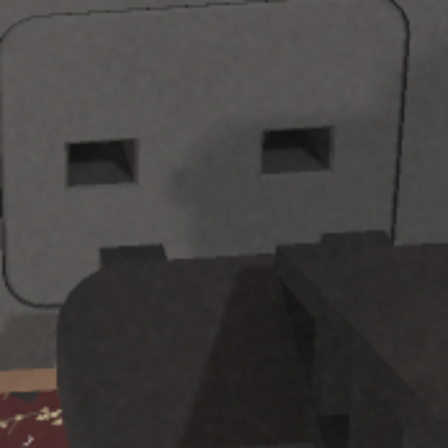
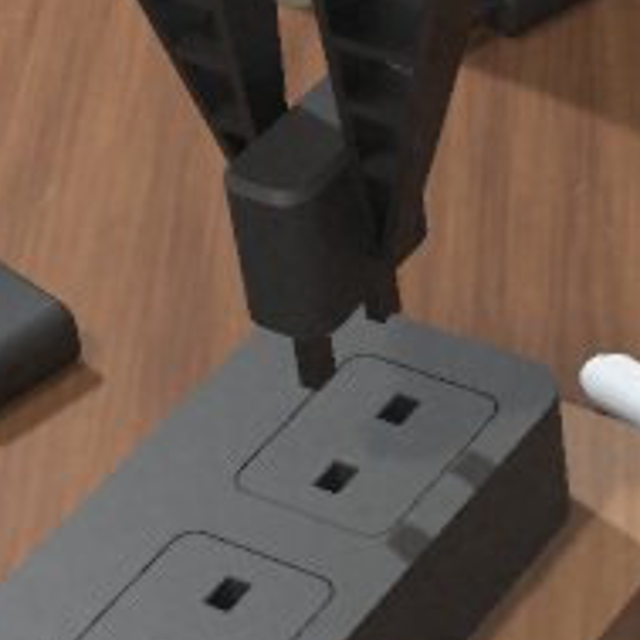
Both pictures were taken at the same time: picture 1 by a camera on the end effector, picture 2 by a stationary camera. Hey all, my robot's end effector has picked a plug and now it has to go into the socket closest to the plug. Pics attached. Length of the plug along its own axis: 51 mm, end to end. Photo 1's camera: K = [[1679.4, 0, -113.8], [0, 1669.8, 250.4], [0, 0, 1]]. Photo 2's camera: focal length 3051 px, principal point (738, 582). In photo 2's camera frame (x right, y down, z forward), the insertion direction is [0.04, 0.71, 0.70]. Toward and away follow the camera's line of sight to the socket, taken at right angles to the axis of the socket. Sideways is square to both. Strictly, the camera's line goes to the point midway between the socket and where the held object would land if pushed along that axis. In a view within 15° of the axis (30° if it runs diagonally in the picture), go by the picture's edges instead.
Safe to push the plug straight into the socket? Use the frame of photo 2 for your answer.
Yes. It's lined up and straight, so push it straight in.
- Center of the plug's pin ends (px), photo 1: (239, 254)
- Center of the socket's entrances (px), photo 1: (199, 158)
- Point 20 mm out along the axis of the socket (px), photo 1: (234, 235)
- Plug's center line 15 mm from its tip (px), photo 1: (271, 326)
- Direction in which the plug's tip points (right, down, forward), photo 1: [-0.01, -0.44, 0.90]
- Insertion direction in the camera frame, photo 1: [-0.01, -0.44, 0.90]
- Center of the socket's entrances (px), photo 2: (368, 442)
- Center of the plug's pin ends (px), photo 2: (351, 347)
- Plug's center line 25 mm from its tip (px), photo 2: (334, 242)
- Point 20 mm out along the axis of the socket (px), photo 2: (355, 364)
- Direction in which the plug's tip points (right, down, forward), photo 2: [0.04, 0.71, 0.70]
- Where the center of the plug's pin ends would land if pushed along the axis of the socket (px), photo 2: (367, 443)
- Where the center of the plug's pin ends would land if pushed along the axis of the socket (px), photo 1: (197, 159)
